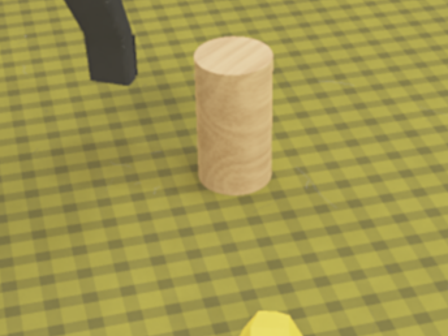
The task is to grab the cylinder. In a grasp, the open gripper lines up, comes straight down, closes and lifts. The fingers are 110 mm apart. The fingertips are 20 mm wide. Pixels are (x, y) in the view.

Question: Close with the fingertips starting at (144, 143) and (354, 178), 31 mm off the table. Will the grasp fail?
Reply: Yes.
